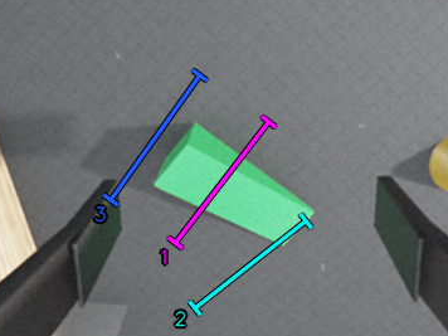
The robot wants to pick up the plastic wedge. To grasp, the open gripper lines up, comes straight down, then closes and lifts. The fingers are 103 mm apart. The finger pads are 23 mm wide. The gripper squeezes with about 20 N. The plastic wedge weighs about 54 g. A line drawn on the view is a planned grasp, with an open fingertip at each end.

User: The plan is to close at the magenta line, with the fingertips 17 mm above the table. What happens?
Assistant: It's held firmly, and lifts cleanly.
